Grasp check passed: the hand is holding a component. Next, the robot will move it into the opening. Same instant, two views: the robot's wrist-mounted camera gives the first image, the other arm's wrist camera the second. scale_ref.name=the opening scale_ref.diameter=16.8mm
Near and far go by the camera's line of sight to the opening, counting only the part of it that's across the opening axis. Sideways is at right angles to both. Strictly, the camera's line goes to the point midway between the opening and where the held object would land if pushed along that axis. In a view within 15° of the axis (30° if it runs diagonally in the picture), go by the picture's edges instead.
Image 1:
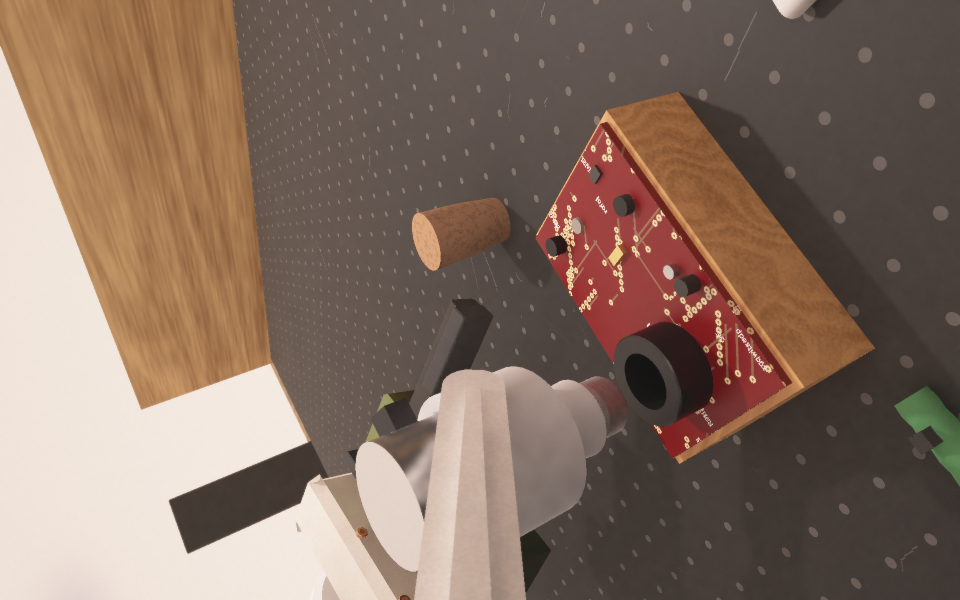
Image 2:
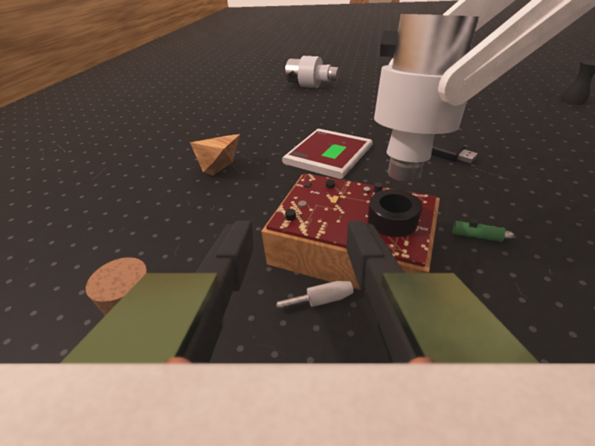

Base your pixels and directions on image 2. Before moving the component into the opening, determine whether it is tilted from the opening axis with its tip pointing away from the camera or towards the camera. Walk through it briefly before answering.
Tip at (403, 175)
50 mm back along its center line: (428, 64)
If it were straight, that would be at (423, 68)
The difference has a component of 5.7 px away from the camera
At about 0.72 px/mm, that's 5.7 / 0.72 = 7.9 mm
Its back end leans asin(7.9 / 50) = 9° that way, so its tip points towards the camera
Answer: Towards
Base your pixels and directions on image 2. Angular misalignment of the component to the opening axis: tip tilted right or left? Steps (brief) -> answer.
Tip at (403, 175)
50 mm back along its center line: (428, 64)
If it were straight, that would be at (423, 68)
The difference has a component of 3.8 px right
At about 2.57 px/mm, that's 3.8 / 2.57 = 1.5 mm
Its back end leans asin(1.5 / 50) = 2° that way, so its tip points left
Answer: Left
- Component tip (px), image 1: (606, 403)
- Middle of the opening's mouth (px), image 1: (644, 381)
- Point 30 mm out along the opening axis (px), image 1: (558, 422)
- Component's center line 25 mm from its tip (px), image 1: (536, 436)
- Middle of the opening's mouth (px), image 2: (395, 203)
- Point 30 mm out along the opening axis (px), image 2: (404, 151)
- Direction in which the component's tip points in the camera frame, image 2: [-0.03, 0.84, 0.55]
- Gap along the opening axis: 15.9 mm
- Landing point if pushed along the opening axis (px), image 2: (398, 201)
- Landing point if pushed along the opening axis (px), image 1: (651, 382)
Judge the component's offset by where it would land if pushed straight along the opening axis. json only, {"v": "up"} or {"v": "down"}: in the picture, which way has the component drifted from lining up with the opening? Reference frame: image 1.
{"v": "down"}
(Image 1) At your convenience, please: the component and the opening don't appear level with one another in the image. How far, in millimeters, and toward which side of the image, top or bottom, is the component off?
Toward the bottom, 0.9 mm
